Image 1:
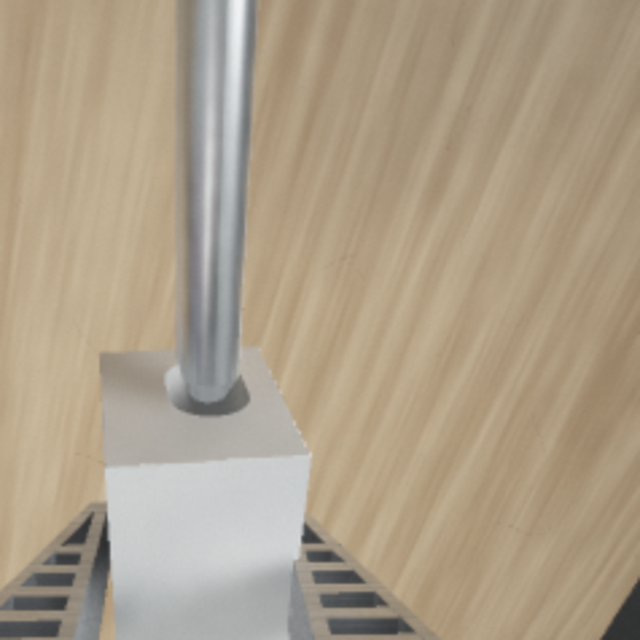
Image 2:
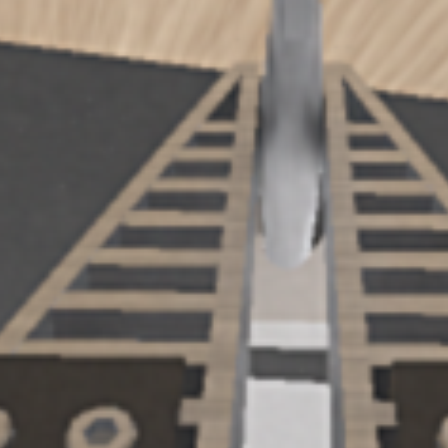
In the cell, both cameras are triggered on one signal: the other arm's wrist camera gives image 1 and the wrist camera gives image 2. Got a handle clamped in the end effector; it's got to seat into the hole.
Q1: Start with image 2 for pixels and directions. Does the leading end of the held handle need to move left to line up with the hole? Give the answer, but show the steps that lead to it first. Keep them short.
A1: Leading end at (287, 232), hole at (293, 205)
Gap along the axis ≈ 2.7 mm
Pushed straight in, it lands at (287, 236)
Its miss has a component of 5.4 px left
Scale that way ≈ 5.48 px/mm
Offset = 5.4 / 5.48 = 1.0 mm
Answer: no

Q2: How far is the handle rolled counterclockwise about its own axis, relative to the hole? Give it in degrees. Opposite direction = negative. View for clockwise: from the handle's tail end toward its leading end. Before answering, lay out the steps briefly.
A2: Across its leading end, its midline runs from (274, 232) to (301, 233)
Matched to the hole, that would run from (274, 232) to (301, 233)
So it's rolled about 0°
Answer: 0

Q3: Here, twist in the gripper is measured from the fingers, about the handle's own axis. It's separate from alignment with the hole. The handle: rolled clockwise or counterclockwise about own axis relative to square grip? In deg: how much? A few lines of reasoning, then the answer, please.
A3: Across its leading end, its midline runs from (274, 232) to (301, 233)
Square in the fingers, that would run from (274, 232) to (301, 233)
So it's rolled about 0°
Answer: 0 deg

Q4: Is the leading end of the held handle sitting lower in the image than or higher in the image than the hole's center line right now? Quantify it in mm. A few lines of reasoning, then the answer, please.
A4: Leading end at (287, 232), hole at (293, 205)
Gap along the axis ≈ 2.7 mm
Pushed straight in, it lands at (287, 236)
Its miss has a component of 30.6 px down in the image
Scale that way ≈ 5.41 px/mm
Offset = 30.6 / 5.41 = 5.7 mm
Answer: 5.7 mm lower
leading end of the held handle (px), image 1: (206, 388)
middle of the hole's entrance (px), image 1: (206, 386)
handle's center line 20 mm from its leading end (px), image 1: (209, 252)
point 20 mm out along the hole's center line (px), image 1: (209, 259)
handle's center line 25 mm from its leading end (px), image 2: (288, 198)
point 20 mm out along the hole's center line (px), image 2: (294, 176)
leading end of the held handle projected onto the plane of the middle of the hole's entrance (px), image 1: (205, 404)

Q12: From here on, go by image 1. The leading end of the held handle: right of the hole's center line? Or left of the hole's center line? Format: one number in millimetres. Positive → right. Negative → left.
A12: 0.0

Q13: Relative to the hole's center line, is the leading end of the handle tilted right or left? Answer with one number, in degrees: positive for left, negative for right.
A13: 0
